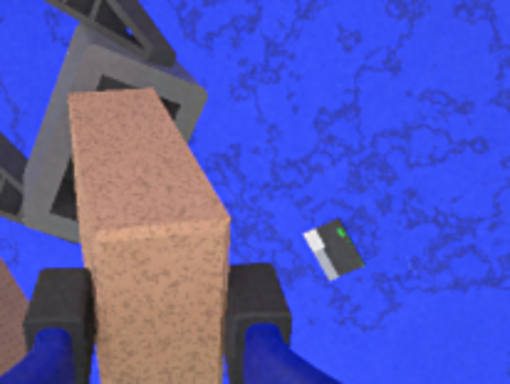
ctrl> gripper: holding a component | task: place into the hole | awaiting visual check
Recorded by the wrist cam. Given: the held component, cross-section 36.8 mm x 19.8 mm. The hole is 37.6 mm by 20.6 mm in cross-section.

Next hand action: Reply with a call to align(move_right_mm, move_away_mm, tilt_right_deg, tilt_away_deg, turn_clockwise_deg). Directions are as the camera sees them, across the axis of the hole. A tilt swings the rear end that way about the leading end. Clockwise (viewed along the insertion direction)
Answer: align(0.1, -0.1, 0, -1, 24)
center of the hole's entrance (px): x=113, y=160
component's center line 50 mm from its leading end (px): x=145, y=269
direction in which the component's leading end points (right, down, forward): [-0.18, -0.48, 0.86]
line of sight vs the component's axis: 23 deg
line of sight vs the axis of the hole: 22 deg
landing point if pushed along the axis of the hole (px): x=113, y=160
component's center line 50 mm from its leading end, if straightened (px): x=146, y=263
